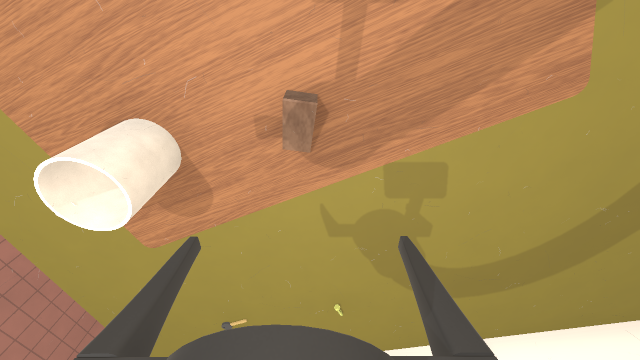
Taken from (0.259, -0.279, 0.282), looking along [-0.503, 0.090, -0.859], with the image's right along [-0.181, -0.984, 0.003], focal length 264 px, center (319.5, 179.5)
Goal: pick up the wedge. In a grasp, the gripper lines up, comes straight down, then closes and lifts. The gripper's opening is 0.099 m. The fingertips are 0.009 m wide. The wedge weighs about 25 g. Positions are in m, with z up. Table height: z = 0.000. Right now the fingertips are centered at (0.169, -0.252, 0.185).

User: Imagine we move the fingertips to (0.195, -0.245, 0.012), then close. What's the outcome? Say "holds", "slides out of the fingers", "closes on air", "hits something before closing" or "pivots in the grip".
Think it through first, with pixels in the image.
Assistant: Open fingertips: (248, 102) and (346, 102)
Their height above the table: 0.012 m
Way in: clear.
The fingers overlap it by 0.023 m from their tips.
Width at the pads: 0.032 m
Once gripped, the pads press on it about 5° from head-on.
Weight: about 25 g
Center of mass: (299, 117), 0.016 m horizontally from the middle of where it's gripped
The pads can hold that.
Answer: holds
